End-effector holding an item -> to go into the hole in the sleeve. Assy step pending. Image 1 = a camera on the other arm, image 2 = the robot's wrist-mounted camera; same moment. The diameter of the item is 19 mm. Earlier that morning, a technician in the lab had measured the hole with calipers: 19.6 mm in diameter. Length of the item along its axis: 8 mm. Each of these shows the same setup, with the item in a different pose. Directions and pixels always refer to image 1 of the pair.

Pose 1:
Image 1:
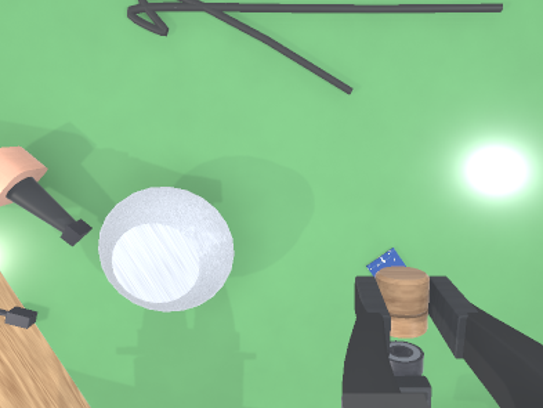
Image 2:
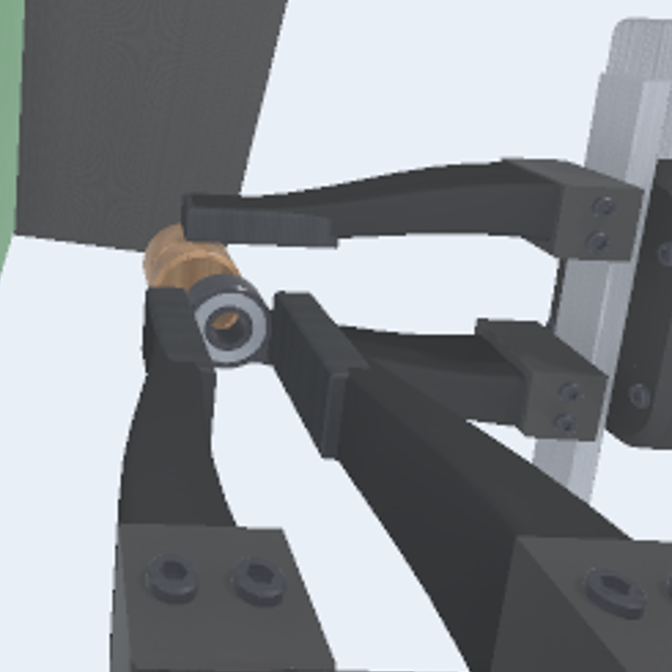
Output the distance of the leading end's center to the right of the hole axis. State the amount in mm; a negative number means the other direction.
0.7
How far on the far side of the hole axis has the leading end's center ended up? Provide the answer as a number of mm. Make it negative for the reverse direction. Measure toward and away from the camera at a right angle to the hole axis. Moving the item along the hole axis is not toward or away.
-3.4
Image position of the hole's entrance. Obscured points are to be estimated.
(400, 326)

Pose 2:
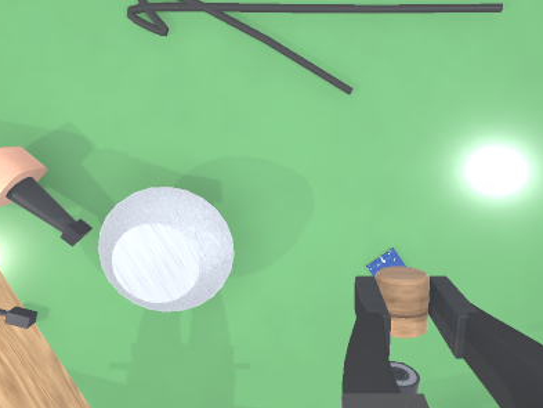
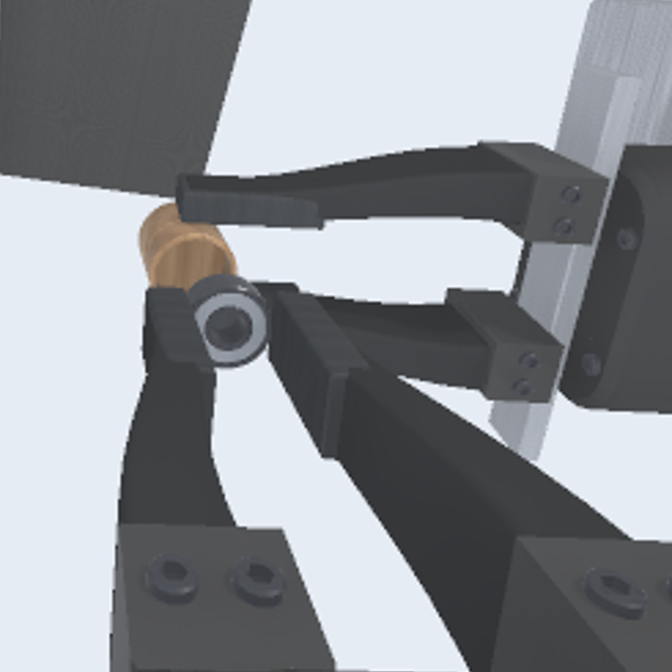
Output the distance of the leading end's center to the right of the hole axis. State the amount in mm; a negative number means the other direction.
-0.3
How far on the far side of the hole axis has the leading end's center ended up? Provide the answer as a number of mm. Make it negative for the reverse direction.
-2.5
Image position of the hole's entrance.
(400, 326)
